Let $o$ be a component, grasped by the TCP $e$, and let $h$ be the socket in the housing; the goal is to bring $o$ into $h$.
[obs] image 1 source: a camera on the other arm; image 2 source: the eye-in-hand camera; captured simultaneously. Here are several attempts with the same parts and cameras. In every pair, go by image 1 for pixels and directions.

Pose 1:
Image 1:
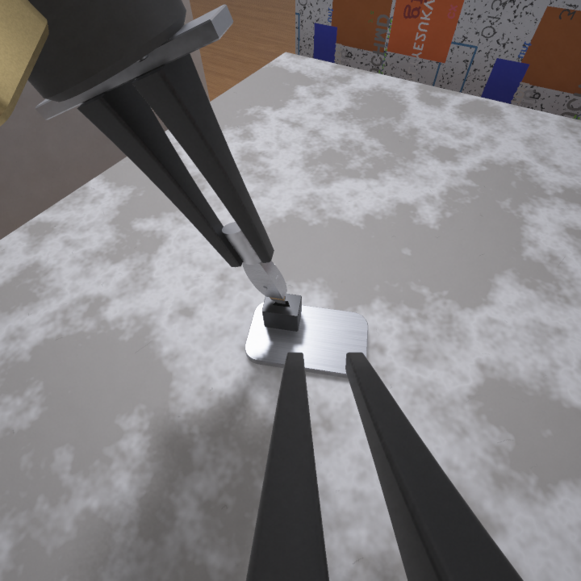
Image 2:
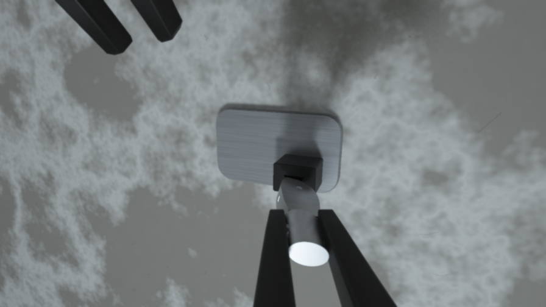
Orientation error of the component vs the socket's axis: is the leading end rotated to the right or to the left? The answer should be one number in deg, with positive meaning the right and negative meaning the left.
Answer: 20.1
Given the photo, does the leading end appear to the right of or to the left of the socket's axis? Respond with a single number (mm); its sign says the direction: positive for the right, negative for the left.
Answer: 0
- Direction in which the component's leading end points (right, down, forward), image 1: [0.37, 0.61, 0.70]

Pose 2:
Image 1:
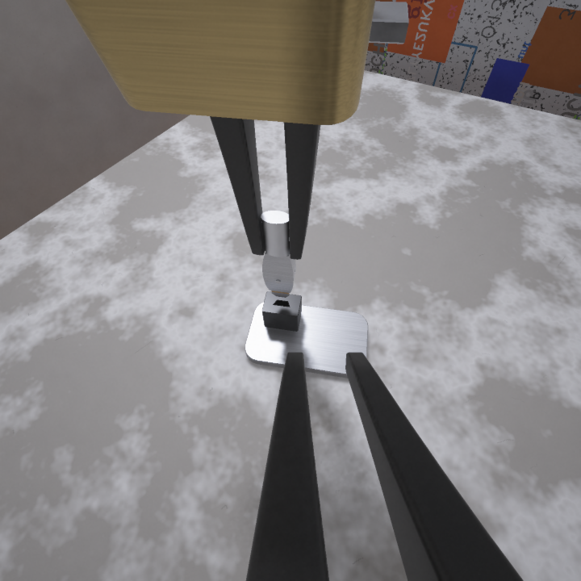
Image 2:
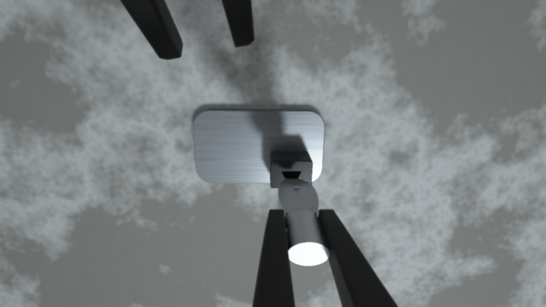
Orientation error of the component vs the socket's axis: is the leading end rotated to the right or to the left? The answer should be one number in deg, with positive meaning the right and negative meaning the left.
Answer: 0.0
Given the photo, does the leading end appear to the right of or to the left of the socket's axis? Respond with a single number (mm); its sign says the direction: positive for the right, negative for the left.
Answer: 0
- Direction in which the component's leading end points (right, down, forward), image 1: [0.02, 0.58, 0.81]

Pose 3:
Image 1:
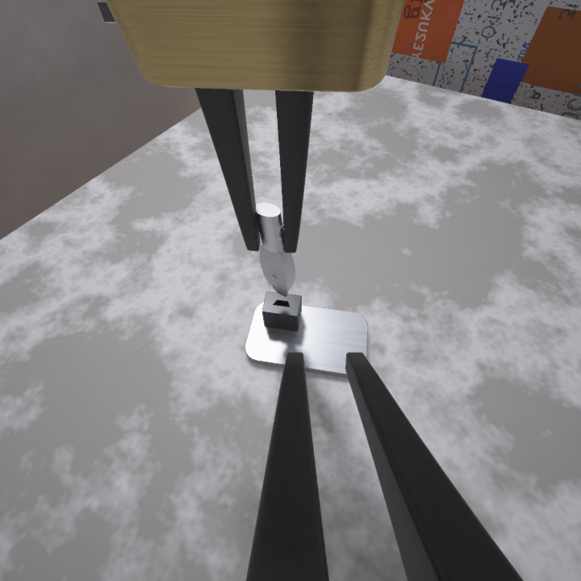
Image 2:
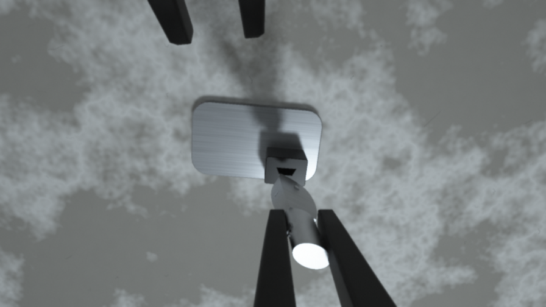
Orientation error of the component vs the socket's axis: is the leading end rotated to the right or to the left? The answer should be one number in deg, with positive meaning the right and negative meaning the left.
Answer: 4.1
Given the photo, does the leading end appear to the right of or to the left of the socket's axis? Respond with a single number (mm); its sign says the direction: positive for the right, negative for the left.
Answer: 1
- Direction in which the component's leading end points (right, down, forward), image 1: [0.10, 0.62, 0.78]

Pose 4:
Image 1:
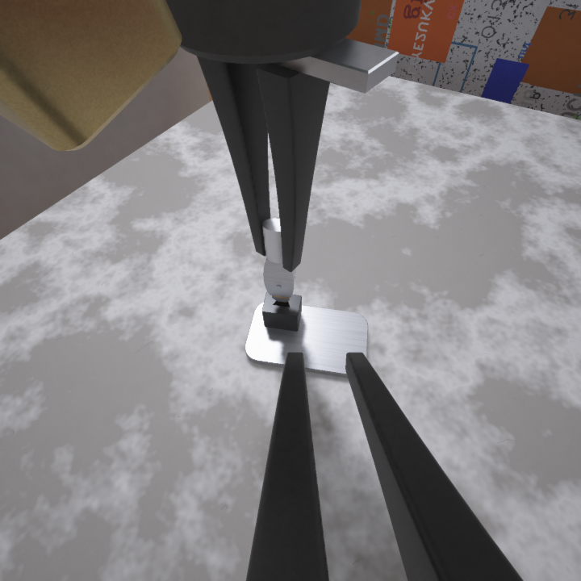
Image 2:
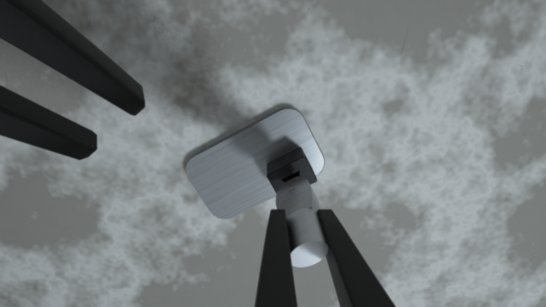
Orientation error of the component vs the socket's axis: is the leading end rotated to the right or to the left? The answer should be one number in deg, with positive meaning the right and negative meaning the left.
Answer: -0.2
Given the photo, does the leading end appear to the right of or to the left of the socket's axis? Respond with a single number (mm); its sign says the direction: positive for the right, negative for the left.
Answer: 0
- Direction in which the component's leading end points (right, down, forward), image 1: [0.02, 0.59, 0.81]

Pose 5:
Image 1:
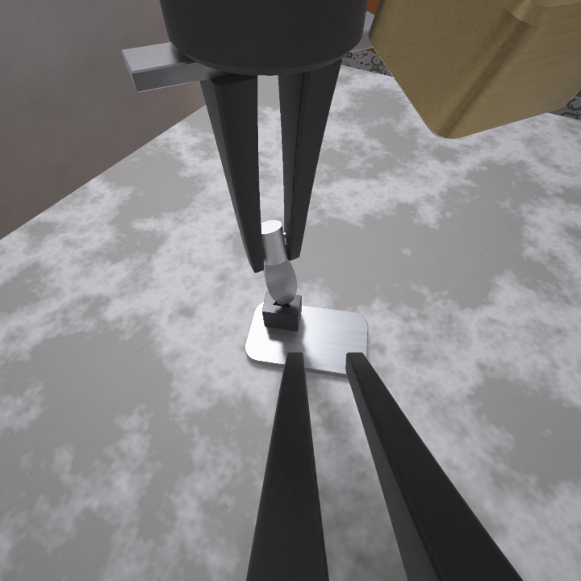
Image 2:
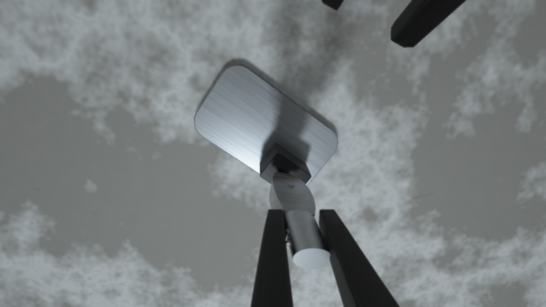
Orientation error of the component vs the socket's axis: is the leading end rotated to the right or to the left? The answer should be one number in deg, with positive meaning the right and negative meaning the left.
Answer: 6.1
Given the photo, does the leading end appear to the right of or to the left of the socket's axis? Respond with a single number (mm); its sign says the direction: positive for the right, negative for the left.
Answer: 3
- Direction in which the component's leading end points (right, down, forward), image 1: [0.13, 0.60, 0.79]
